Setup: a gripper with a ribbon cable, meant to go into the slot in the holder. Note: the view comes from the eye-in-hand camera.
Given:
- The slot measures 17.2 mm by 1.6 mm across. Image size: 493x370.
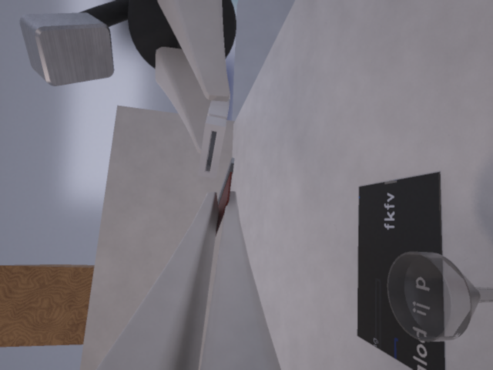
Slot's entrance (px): x=210, y=152
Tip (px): x=226, y=177
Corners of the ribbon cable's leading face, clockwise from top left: x=231, y=157, x=234, y=158, x=221, y=195, x=218, y=194
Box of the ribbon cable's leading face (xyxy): [218, 157, 234, 195]
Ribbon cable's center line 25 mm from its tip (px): x=220, y=220
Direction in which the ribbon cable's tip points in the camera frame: [0.02, -0.53, 0.85]
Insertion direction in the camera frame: [0.03, -0.65, 0.76]
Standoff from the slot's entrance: 1.4 mm
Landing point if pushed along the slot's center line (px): x=226, y=174
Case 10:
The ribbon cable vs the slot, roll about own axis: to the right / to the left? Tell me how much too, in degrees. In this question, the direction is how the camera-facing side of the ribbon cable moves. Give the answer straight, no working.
Right, 6°
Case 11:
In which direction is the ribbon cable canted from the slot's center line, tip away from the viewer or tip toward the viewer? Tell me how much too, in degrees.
Away, 8°
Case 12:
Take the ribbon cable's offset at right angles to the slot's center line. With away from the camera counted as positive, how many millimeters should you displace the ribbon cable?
-8.6 mm
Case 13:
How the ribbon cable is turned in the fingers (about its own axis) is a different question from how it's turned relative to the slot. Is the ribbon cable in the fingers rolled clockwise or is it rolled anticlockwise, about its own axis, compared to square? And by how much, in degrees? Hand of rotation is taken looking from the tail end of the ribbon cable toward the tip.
Clockwise, 22°
